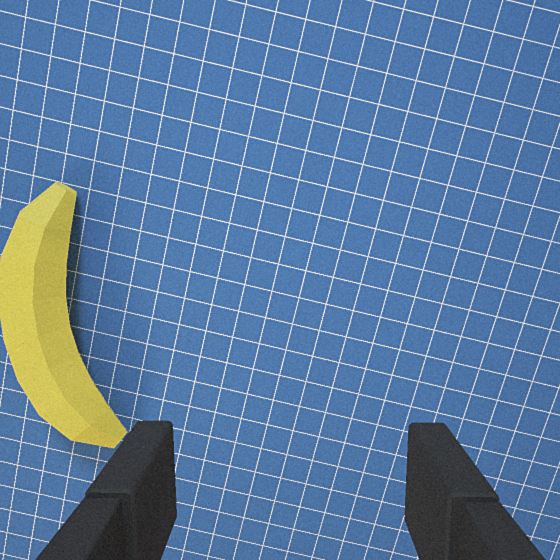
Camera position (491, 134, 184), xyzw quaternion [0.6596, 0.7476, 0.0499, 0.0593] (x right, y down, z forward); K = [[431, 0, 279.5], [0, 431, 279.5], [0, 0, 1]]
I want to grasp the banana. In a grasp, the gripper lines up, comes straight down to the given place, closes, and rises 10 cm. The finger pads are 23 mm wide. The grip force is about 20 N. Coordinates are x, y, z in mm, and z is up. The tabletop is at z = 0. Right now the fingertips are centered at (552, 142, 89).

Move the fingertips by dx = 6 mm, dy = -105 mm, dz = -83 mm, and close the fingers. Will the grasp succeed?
Yes

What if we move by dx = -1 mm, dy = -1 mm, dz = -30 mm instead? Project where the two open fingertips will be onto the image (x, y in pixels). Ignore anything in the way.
(197, 410) and (377, 411)

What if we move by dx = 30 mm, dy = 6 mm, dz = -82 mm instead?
(231, 423) and (357, 424)

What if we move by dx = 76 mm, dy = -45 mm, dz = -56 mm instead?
(82, 547) and (221, 549)

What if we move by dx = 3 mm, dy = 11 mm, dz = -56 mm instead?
(242, 393) and (392, 394)

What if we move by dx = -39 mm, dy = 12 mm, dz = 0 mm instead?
(243, 322) and (489, 322)
